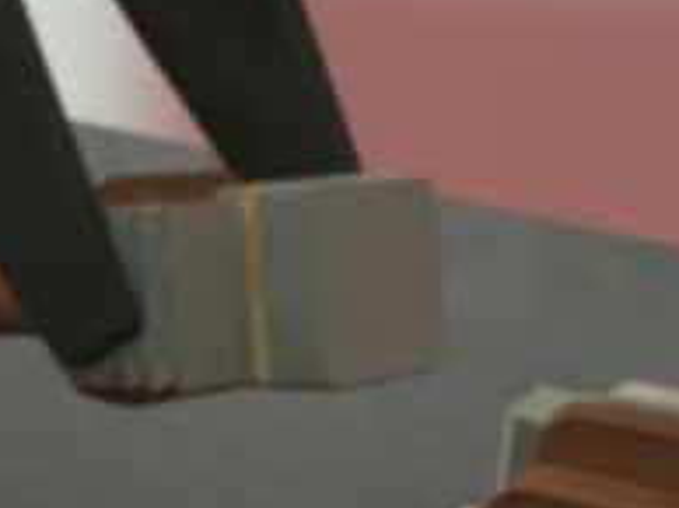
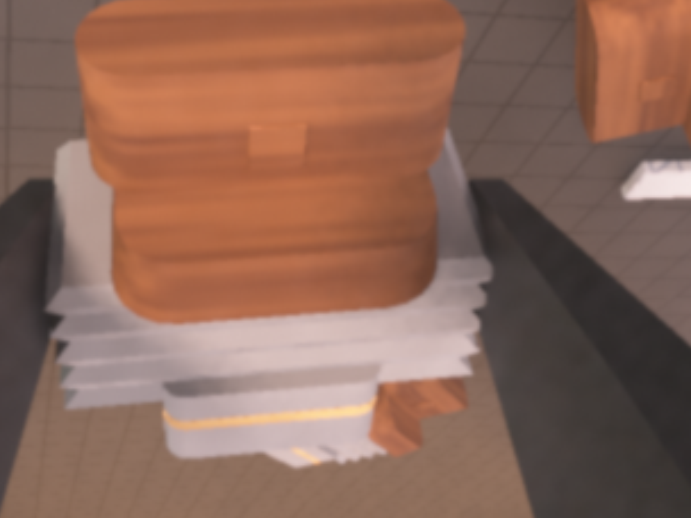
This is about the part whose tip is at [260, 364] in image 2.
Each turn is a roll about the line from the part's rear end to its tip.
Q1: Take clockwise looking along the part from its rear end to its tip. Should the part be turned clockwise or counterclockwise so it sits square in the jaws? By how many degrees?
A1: 6.2° clockwise

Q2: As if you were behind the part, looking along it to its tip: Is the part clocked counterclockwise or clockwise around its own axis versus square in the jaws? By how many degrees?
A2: 6.2° counterclockwise

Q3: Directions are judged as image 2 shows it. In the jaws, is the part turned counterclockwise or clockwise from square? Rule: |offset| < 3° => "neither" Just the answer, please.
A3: counterclockwise

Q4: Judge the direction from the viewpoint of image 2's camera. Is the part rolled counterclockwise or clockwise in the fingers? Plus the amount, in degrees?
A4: 6.2° counterclockwise
